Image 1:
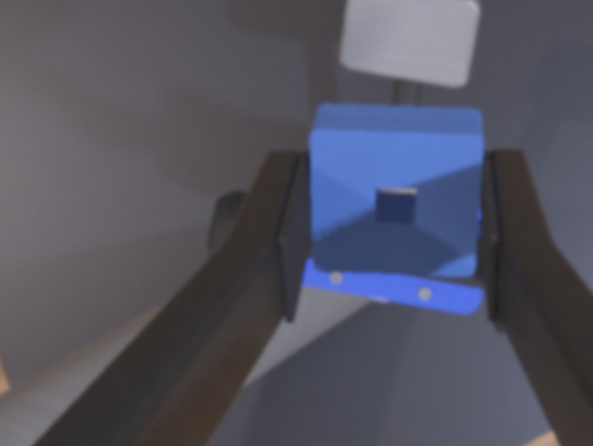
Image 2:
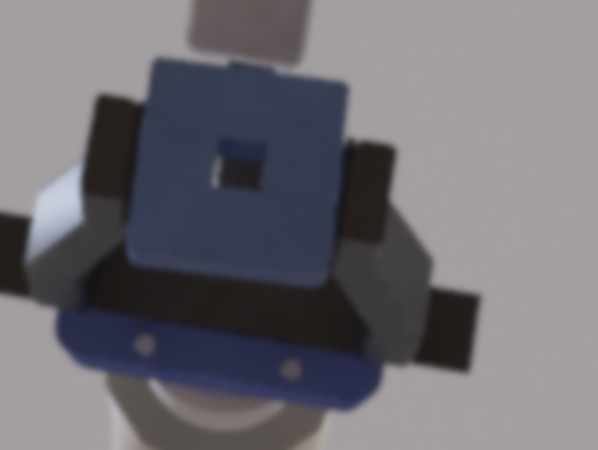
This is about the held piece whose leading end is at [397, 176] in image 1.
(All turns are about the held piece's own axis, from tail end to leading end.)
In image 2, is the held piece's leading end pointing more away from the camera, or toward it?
toward

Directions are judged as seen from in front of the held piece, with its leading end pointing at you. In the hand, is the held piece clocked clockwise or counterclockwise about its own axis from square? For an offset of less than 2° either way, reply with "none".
counterclockwise

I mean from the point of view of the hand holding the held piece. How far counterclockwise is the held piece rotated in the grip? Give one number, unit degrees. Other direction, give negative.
-3
